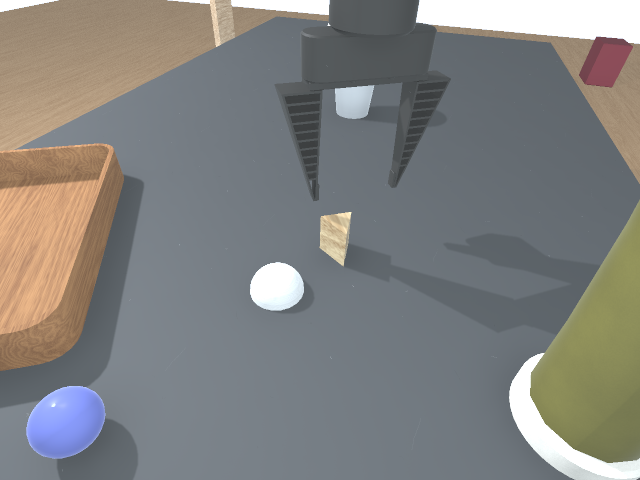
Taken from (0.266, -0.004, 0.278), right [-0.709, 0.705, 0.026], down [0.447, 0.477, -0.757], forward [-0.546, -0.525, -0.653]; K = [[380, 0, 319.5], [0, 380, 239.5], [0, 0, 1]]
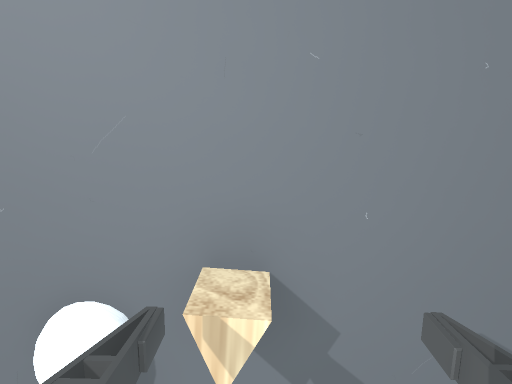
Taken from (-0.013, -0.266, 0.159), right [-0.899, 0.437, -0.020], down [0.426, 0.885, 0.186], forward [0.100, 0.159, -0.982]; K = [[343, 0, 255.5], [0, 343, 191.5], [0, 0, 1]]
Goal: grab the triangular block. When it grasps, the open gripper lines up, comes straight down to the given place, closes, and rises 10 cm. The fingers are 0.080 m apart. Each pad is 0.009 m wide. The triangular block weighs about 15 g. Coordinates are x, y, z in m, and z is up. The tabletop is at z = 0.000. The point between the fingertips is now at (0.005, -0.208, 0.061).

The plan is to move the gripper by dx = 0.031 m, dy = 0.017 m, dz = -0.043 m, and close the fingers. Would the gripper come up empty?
No

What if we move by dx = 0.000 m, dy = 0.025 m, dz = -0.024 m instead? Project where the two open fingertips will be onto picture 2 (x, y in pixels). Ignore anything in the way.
(212, 338) and (416, 342)

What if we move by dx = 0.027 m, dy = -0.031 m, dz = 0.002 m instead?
(38, 274) and (302, 279)

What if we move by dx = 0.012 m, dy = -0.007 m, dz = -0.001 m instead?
(123, 315) and (375, 320)

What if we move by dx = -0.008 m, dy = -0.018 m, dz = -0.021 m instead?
(176, 238) and (397, 242)

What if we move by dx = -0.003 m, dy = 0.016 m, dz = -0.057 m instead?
(218, 280) and (384, 284)

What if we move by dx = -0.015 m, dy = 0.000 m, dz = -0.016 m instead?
(214, 278) and (440, 282)

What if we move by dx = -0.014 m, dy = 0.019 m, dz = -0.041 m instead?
(239, 291) and (424, 295)
